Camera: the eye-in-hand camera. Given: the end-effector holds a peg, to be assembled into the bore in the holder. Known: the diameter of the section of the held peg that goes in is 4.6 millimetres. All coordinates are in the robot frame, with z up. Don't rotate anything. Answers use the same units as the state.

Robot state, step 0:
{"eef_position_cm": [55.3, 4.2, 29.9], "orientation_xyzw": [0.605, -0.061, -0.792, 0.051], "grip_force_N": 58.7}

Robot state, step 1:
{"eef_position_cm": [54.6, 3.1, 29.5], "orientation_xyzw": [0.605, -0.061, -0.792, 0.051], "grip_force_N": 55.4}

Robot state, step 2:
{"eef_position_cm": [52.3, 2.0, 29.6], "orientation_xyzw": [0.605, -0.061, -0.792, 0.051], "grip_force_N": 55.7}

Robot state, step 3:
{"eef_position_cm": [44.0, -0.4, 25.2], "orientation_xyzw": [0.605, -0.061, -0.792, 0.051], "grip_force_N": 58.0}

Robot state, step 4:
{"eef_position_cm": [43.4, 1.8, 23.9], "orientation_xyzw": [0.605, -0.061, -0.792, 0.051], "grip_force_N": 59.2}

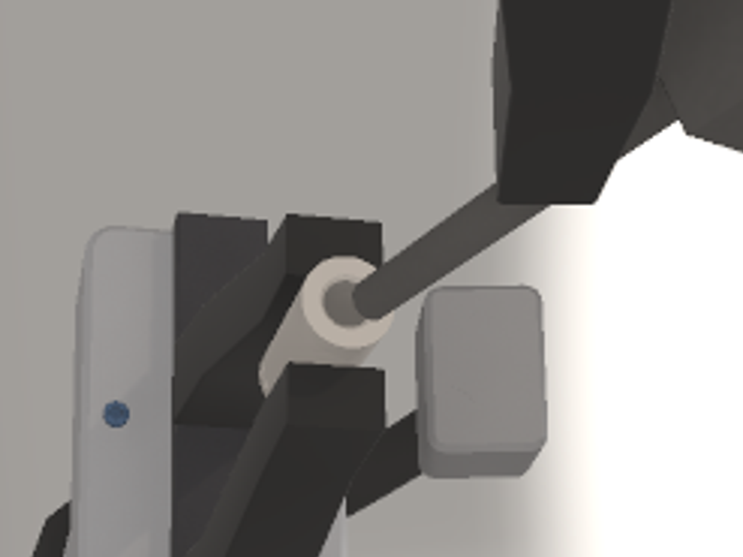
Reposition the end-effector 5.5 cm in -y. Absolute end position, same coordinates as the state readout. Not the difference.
[43.4, -3.7, 23.9]
